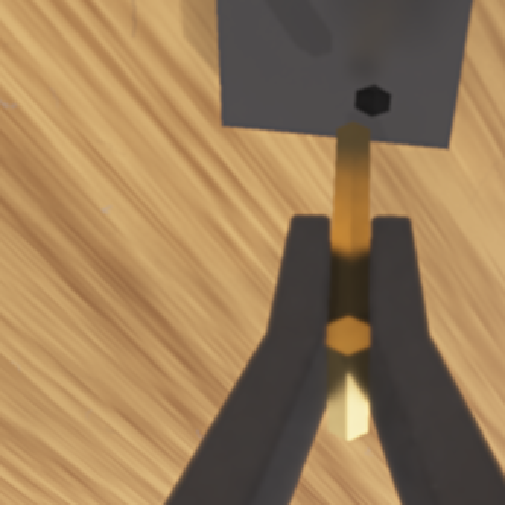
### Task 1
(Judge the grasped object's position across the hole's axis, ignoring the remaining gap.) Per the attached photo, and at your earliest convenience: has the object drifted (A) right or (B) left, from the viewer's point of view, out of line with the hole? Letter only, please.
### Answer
B
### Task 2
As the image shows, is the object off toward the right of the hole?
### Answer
No
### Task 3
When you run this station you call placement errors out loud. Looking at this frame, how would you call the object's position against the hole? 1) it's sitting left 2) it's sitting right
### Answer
1
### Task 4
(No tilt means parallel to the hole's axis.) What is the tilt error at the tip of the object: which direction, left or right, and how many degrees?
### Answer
Left, 4°
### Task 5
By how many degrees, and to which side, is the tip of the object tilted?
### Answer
4° to the left
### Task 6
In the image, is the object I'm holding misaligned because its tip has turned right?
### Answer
No
